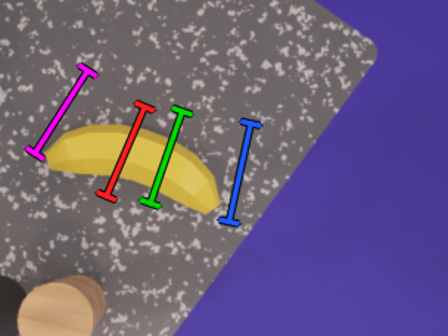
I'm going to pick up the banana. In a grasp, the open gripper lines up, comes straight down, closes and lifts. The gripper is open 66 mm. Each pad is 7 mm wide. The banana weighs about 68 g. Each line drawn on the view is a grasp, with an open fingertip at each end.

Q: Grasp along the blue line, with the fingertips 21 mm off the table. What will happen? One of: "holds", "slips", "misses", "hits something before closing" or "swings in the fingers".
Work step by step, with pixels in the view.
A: Open fingertips: [229, 221] and [250, 123]
Way in: clear.
Between the pads: nothing. They close 14 mm to the side of it.
Answer: misses
